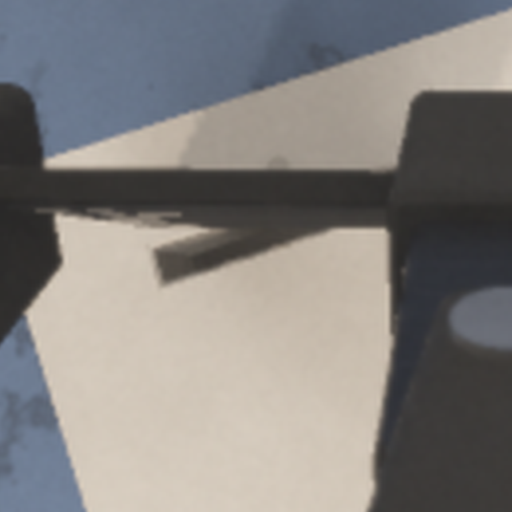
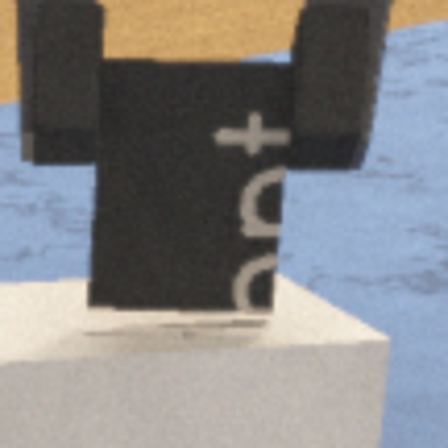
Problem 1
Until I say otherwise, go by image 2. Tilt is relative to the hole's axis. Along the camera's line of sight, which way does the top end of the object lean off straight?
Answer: Away from the camera
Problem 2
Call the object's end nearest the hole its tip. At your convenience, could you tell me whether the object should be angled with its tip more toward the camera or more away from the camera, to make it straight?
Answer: Away
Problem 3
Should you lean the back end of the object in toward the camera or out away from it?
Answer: toward
